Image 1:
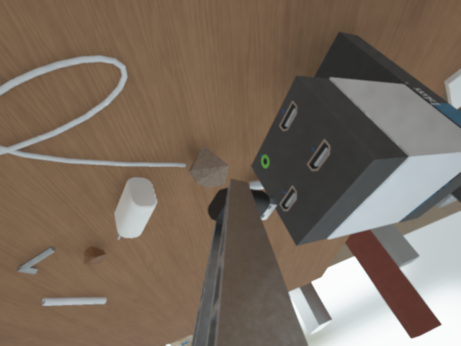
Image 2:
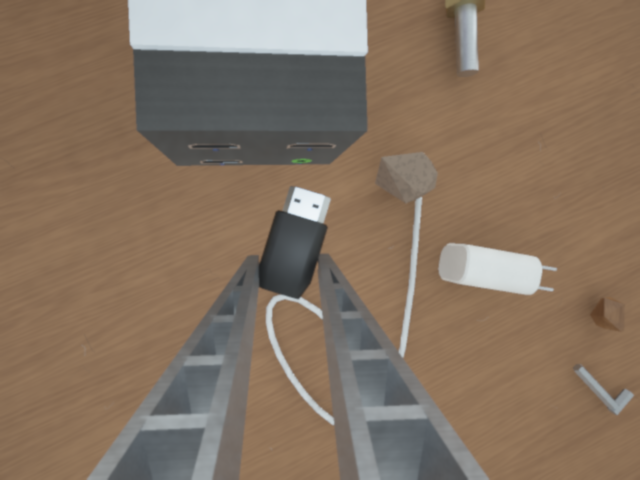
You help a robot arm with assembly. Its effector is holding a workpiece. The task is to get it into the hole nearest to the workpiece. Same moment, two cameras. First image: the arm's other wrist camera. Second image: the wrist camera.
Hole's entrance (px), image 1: (288, 200)
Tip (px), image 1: (269, 209)
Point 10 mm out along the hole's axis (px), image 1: (273, 202)
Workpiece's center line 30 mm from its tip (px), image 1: (225, 205)
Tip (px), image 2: (310, 192)
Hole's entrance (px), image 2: (311, 145)
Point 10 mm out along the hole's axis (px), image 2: (312, 175)
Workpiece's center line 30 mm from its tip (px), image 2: (283, 279)
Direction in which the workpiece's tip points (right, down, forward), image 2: [0.29, -0.96, 0.04]
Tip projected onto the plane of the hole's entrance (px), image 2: (308, 142)
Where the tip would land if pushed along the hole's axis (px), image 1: (294, 205)

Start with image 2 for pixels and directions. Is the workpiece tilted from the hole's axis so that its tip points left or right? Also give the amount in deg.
Right, 19°

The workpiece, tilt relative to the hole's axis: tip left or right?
Right

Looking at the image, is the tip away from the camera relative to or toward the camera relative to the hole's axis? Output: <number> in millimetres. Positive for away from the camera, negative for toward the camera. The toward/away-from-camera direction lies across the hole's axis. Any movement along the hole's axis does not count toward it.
-4.9

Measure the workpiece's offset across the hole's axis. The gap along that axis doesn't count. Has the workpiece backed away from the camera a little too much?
No

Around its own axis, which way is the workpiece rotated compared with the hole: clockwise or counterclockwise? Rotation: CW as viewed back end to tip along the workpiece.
Counterclockwise

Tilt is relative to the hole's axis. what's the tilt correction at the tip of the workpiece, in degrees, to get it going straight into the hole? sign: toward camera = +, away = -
+4°

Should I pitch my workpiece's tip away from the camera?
No.

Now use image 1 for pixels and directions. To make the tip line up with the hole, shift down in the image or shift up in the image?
Up

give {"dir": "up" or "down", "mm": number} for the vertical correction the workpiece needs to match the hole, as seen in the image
{"dir": "up", "mm": 3.1}

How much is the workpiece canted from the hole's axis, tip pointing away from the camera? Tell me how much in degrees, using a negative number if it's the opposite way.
17

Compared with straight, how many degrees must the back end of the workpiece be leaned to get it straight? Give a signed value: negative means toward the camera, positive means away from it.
+17°
